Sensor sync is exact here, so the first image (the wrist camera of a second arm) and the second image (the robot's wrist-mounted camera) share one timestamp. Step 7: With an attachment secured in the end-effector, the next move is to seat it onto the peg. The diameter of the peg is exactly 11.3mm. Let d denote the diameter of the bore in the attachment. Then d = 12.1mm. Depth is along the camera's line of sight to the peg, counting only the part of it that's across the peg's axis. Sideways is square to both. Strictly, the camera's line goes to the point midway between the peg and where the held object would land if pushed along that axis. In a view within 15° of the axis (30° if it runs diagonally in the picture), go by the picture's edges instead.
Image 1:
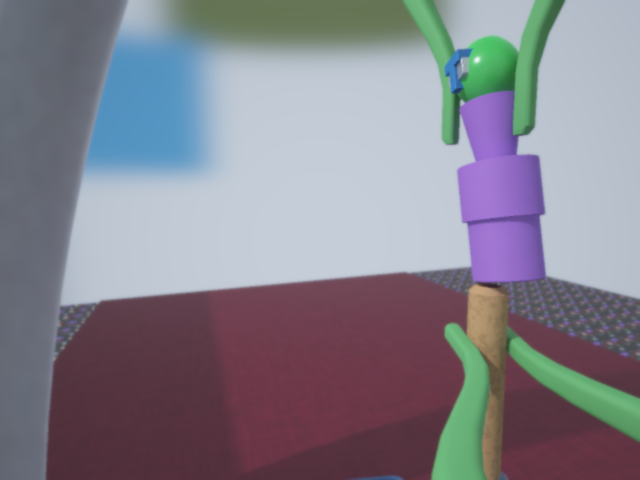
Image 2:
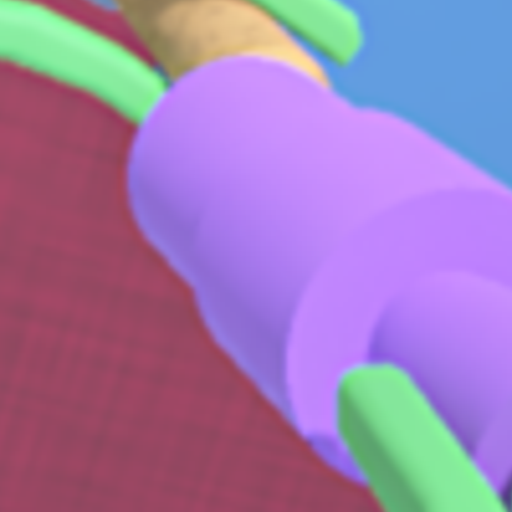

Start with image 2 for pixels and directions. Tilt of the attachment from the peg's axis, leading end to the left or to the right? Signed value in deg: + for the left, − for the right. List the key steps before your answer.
Leading end at (235, 165)
30 mm back along its center line: (403, 310)
If it were straight, that would be at (341, 309)
The difference has a component of 63.5 px to the right
At about 13.62 px/mm, that's 63.5 / 13.62 = 4.7 mm
Its tail end leans asin(4.7 / 30) = 9° that way, so its leading end points to the left
Final answer: 9
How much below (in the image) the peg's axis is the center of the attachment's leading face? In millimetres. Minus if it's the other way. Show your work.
Leading end at (235, 165), peg at (275, 113)
Gap along the axis ≈ 2.2 mm
Pushed straight on, it lands at (229, 156)
Its miss has a component of 43.0 px toward the bottom of the picture
Scale that way ≈ 10.74 px/mm
Offset = 43.0 / 10.74 = 4.0 mm
Final answer: 4.0
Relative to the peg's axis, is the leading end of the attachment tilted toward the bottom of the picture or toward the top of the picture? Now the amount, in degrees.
Up, 1°
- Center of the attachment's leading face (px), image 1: (508, 278)
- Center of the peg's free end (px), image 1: (488, 285)
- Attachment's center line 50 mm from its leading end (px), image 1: (491, 117)
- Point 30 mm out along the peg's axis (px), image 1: (492, 187)
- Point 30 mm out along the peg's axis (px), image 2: (388, 245)
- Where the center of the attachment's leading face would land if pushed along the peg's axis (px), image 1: (507, 285)
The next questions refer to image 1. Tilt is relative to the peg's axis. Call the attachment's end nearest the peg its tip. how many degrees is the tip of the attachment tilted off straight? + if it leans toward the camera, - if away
+5°
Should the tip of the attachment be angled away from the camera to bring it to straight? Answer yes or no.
yes
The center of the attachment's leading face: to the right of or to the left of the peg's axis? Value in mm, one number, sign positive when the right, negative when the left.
5.3
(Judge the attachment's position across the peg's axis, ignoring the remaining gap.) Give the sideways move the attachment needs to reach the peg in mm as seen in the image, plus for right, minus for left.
-5.3 mm
